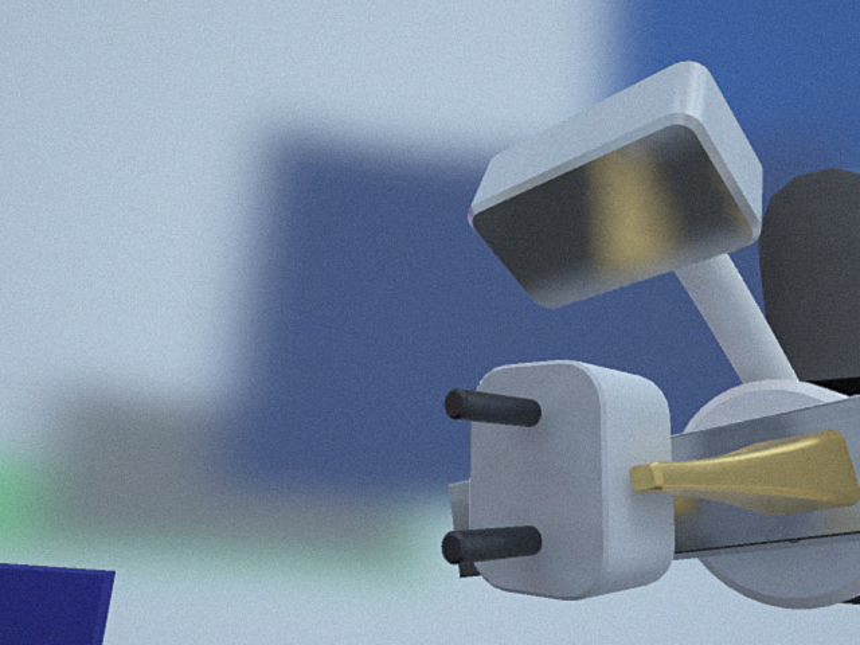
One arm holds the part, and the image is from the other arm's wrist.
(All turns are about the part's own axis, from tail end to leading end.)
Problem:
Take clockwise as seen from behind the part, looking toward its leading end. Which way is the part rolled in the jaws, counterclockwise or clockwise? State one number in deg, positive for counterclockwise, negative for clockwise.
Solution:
11

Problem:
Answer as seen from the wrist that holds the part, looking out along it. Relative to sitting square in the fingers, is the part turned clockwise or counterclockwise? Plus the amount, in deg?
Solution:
Counterclockwise, 11 degrees

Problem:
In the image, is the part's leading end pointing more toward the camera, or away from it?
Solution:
Toward

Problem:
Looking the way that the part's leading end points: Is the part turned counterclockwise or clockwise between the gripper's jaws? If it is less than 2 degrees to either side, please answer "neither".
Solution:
Counterclockwise

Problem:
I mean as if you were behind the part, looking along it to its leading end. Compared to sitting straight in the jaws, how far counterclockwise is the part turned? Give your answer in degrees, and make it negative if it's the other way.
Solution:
11
